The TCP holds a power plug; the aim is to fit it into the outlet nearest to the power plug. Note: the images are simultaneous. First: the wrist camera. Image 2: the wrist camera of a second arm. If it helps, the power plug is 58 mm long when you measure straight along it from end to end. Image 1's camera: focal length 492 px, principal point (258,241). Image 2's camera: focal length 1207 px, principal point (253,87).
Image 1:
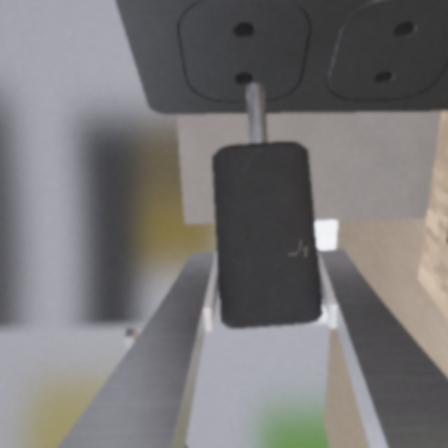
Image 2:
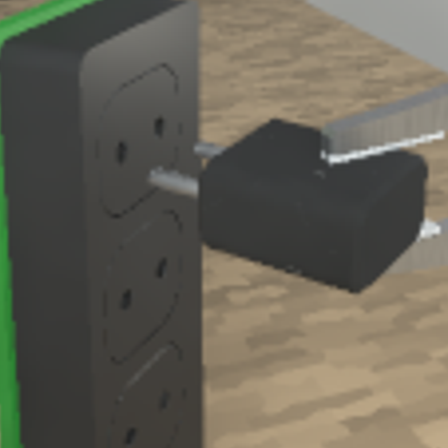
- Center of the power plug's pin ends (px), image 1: (255,103)
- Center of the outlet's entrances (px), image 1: (244,56)
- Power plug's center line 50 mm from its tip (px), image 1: (269,291)
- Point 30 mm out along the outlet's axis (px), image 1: (247,158)
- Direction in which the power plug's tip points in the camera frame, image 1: [-0.07, -0.98, 0.19]
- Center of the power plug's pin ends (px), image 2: (175,162)
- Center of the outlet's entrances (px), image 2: (141,139)
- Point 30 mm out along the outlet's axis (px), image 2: (251,157)
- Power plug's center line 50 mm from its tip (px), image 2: (360,214)
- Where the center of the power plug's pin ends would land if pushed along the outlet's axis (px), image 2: (133,154)
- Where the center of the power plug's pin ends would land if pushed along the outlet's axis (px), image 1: (253,66)
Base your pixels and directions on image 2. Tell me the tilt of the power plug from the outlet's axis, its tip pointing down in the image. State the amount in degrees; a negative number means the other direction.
-5
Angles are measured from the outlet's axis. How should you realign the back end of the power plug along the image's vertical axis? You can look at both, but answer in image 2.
Tilt it up
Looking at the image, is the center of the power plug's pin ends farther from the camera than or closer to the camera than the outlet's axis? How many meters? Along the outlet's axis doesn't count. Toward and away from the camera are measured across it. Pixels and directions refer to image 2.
Closer, 0.0028 m
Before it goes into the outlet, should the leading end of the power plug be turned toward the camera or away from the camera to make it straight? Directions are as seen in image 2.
toward
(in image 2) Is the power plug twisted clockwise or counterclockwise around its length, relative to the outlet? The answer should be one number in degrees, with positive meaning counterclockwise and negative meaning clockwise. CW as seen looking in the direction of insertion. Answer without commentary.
3
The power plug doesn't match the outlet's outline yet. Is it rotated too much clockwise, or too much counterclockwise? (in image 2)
It's rotated too much counterclockwise.
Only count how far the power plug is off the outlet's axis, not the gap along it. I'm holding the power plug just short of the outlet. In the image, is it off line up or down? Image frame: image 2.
down
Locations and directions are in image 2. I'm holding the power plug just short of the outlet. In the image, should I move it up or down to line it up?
up
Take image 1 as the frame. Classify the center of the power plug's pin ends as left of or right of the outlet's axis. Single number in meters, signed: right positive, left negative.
0.0025
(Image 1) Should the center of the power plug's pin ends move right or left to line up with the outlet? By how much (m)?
Left, 0.0025 m
